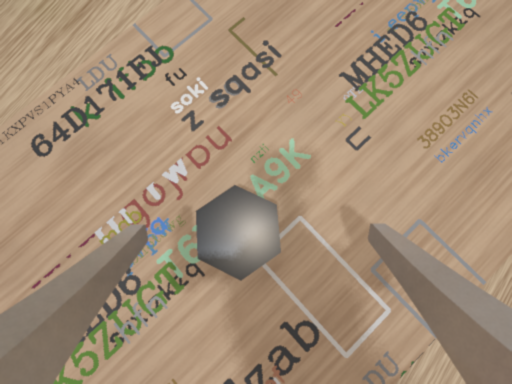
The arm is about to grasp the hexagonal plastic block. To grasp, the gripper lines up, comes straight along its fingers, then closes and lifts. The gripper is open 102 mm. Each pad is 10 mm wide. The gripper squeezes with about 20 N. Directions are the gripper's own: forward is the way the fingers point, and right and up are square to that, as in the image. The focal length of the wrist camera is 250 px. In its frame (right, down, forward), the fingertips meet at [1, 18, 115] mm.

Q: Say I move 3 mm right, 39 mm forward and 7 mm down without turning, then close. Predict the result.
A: The fingers miss it, and close on air.
